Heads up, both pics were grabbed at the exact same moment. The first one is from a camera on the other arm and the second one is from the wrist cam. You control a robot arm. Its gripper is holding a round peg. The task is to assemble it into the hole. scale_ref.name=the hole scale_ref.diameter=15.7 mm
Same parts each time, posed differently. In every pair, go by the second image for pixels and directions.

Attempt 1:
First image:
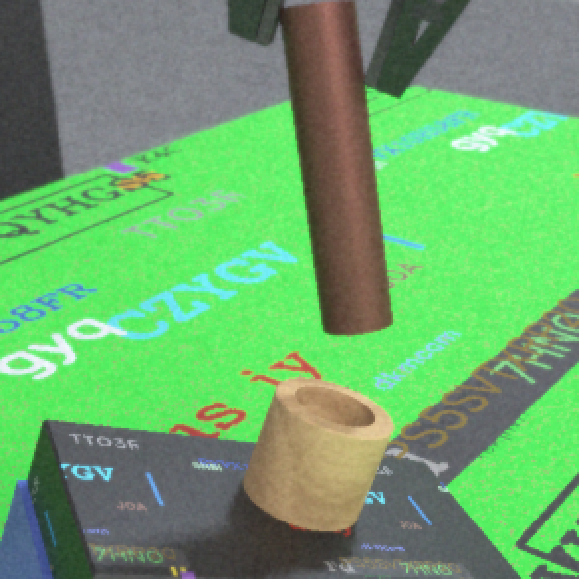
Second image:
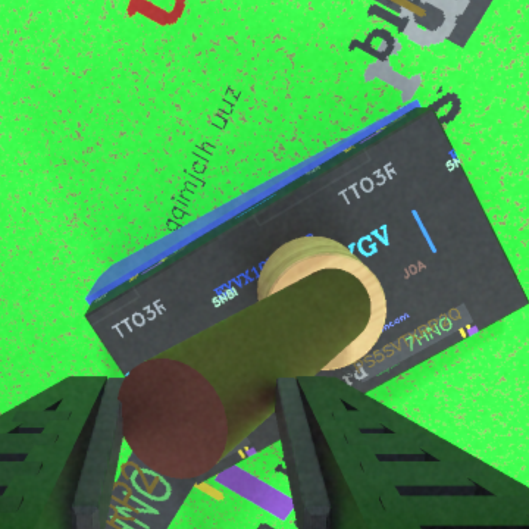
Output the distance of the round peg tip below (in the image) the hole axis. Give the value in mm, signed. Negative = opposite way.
-5

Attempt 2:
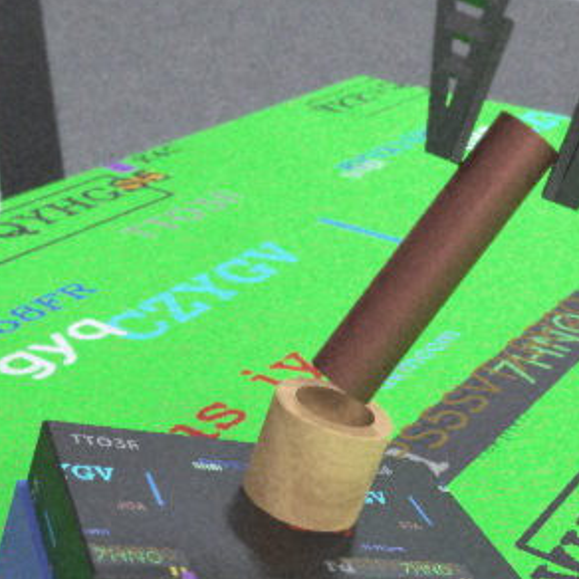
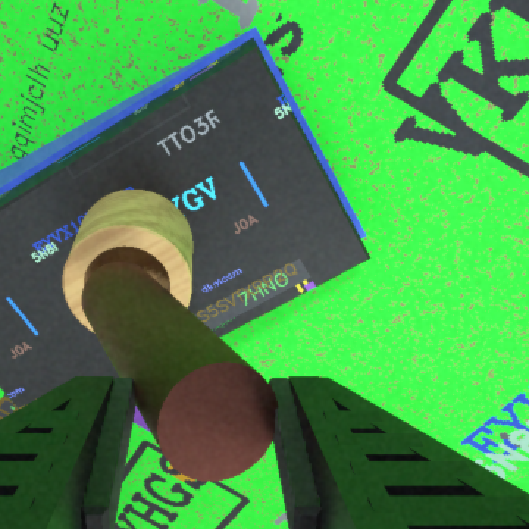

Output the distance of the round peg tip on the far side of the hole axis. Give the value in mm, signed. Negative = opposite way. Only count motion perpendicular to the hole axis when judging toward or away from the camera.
0
